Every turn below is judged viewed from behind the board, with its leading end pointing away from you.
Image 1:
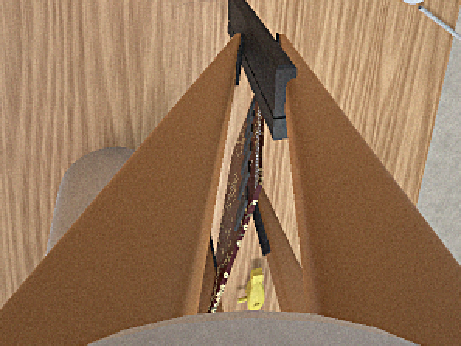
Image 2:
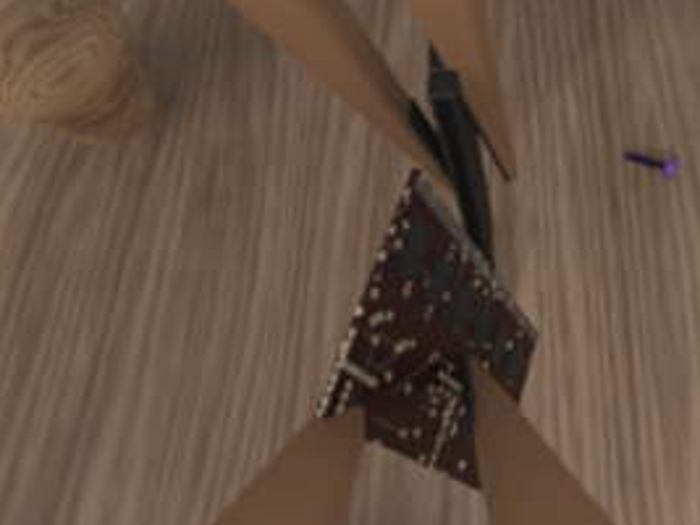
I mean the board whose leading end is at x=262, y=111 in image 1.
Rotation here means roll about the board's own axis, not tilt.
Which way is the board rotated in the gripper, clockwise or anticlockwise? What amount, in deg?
26.7° anticlockwise

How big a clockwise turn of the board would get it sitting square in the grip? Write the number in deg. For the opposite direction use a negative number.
+26.7
